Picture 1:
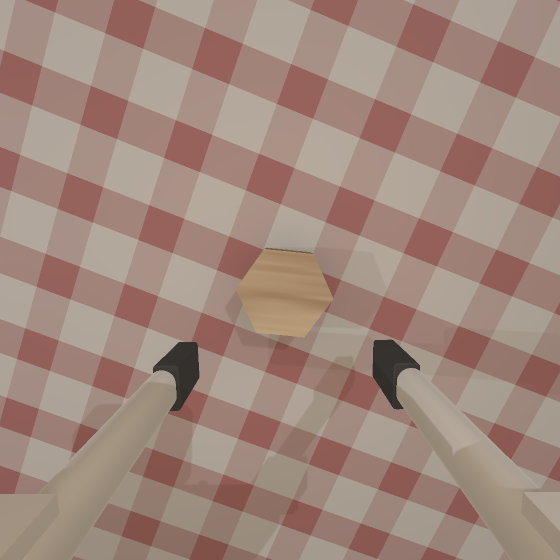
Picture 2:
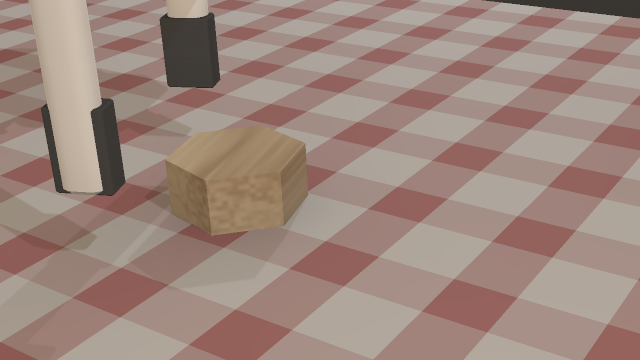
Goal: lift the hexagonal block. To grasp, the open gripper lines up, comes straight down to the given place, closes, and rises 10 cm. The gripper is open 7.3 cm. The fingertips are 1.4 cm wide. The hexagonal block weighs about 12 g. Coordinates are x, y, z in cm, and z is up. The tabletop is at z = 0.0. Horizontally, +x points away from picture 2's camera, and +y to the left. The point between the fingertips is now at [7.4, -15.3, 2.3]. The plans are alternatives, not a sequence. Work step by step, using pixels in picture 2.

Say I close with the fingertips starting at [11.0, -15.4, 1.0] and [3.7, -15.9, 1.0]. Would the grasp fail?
Open fingertips: [173, 125] and [157, 224]
Their height above the table: 1.0 cm
Way in: clear.
The fingers overlap it by 0.8 cm from their tips.
They only catch its edge, so the first finger pushes it aside.
Answer: Yes.

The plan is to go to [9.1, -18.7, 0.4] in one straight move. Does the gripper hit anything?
Path of the gripper's tip: [149, 128] to [270, 161]
Height above the table: 2.3 cm to 0.4 cm
After 2.8 cm, a finger hits the hexagonal block at [208, 201].
Answer: Yes

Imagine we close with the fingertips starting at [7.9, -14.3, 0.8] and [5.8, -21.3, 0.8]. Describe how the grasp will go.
Open fingertips: [126, 170] and [350, 190]
Their height above the table: 0.8 cm
Way in: clear.
The fingers overlap it by 1.0 cm from their tips.
Width at the pads: 3.6 cm
Once gripped, the pads press on it head-on.
Weight: about 12 g
Center of mass: [238, 177], 0.0 cm horizontally from the middle of where it's gripped
The pads can hold that.
Answer: It's held firmly, and lifts cleanly.

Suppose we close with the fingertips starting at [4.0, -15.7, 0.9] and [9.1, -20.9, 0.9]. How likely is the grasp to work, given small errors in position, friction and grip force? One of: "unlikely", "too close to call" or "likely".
Open fingertips: [151, 224] and [335, 143]
Their height above the table: 0.9 cm
Way in: clear.
The fingers overlap it by 0.9 cm from their tips.
Width at the pads: 3.6 cm
Once gripped, the pads press on it head-on.
Weight: about 12 g
Center of mass: [238, 177], 0.5 cm horizontally from the middle of where it's gripped
The pads can hold that.
Answer: likely

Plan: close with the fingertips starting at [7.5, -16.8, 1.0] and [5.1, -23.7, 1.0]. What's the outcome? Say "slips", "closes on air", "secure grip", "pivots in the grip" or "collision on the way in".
Open fingertips: [204, 164] and [436, 189]
Their height above the table: 1.0 cm
Way in: a finger hits the hexagonal block at [196, 134].
Answer: collision on the way in

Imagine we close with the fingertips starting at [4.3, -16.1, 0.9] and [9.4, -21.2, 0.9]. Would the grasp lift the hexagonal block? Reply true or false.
Open fingertips: [166, 218] and [346, 138]
Their height above the table: 0.9 cm
Way in: clear.
The fingers overlap it by 0.9 cm from their tips.
Width at the pads: 3.6 cm
Once gripped, the pads press on it head-on.
Weight: about 12 g
Center of mass: [238, 177], 0.5 cm horizontally from the middle of where it's gripped
The pads can hold that.
Answer: true
